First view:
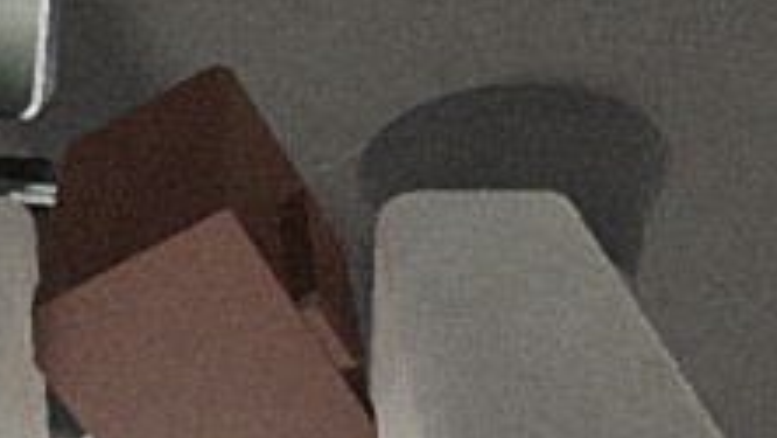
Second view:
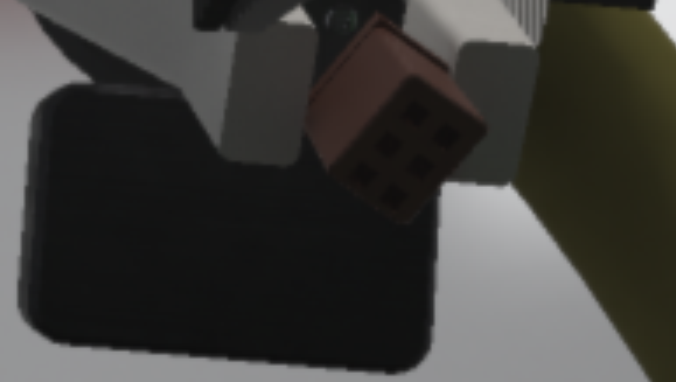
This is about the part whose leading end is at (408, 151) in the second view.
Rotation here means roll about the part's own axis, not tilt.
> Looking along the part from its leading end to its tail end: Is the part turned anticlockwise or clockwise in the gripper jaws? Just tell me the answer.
clockwise

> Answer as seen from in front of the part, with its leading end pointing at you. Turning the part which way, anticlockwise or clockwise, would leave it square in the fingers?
anticlockwise
